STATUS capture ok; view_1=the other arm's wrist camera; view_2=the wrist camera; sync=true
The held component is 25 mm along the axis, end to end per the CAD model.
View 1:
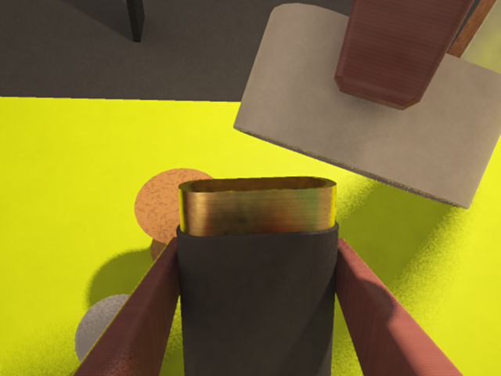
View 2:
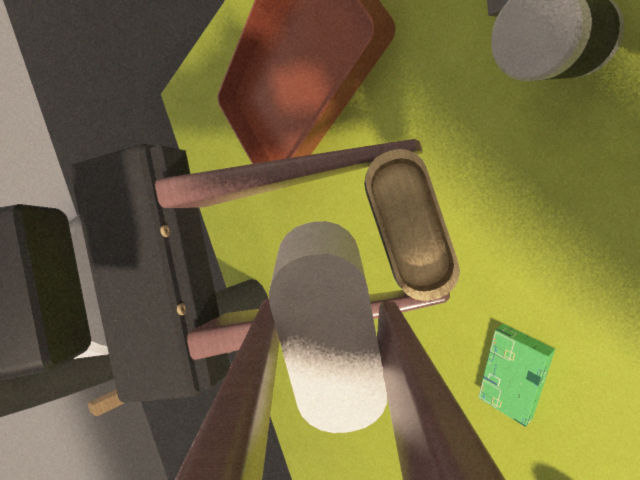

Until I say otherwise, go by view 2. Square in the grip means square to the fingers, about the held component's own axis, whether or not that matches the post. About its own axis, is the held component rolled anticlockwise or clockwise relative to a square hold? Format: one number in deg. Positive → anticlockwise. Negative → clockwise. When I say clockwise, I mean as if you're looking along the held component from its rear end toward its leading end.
12.7
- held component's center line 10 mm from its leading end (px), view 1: [362, 125]
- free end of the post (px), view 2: [412, 225]
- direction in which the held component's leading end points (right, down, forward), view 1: [-0.33, 0.94, 0.11]

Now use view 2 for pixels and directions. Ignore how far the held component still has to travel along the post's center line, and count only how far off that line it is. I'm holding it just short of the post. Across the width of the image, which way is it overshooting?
To the left.

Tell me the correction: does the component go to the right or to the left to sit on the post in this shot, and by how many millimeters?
To the right, 25.3 millimeters
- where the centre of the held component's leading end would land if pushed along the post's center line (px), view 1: [343, 209]
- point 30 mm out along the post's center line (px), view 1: [258, 83]

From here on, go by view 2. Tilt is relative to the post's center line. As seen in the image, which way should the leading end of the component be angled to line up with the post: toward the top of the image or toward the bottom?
bottom

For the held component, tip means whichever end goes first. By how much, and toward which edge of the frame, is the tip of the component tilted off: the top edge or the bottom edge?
18.1° toward the top edge
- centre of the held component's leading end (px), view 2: [328, 303]

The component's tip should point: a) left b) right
b

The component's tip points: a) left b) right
a

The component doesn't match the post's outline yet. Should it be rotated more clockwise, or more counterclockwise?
It should be rotated more counterclockwise.

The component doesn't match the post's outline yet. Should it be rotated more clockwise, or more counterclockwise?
It should be rotated more counterclockwise.
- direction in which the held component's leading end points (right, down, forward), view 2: [0.00, -0.35, 0.94]
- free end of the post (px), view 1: [258, 183]
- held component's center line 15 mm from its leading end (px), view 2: [329, 329]

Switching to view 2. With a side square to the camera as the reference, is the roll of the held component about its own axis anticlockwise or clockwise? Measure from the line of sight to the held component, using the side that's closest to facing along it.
anticlockwise
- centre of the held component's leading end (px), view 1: [345, 168]
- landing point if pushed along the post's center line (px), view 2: [332, 297]

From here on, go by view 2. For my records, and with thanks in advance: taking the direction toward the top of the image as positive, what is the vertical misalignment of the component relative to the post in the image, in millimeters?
-24.0 mm

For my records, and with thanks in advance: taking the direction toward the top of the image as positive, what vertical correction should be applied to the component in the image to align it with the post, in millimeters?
+24.0 mm

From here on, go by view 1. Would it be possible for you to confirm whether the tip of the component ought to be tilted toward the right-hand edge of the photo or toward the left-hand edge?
It ought to be tilted toward the right-hand edge.

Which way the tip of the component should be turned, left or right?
It should be turned to the right.
